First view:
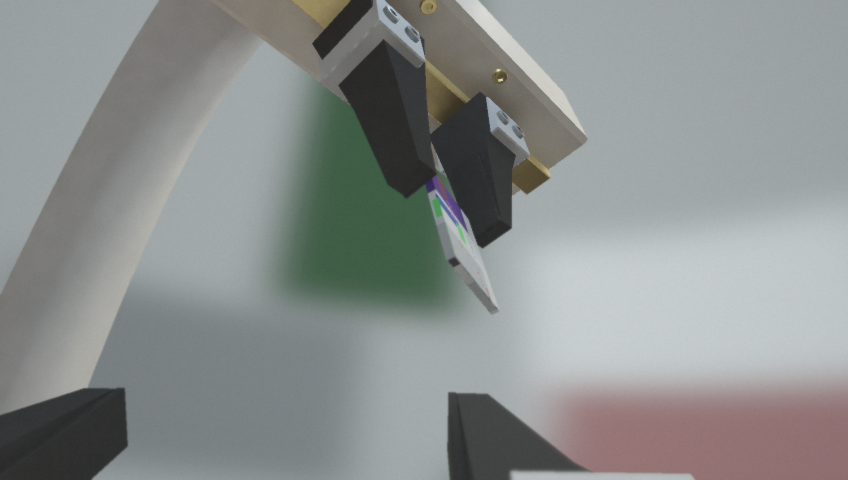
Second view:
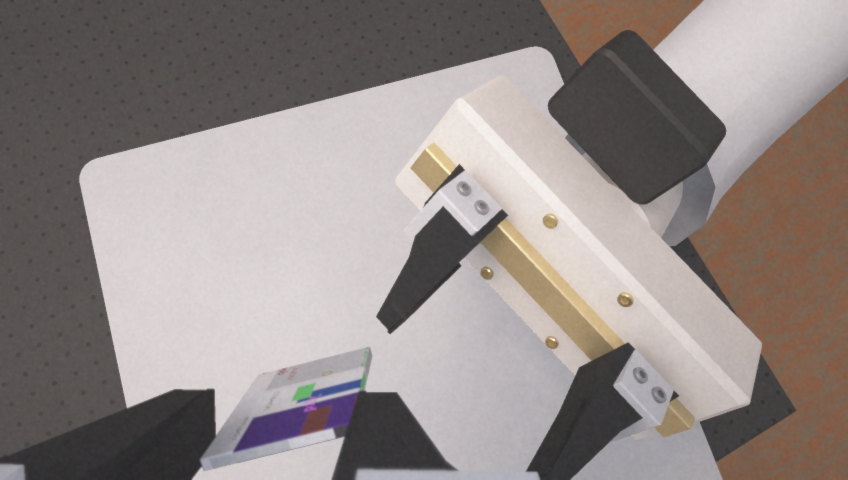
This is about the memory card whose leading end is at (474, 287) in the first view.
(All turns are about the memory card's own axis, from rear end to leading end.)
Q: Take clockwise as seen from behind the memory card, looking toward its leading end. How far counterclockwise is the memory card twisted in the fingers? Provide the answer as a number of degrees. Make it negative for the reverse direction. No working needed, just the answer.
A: 15.4
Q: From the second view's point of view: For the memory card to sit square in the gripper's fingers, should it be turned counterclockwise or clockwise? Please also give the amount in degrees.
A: Clockwise, 15.4°
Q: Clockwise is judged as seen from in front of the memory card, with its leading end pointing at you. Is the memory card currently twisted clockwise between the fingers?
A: Yes
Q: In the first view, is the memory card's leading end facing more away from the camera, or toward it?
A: Toward
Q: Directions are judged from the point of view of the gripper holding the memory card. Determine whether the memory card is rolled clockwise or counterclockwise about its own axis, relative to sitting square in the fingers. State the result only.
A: Counterclockwise
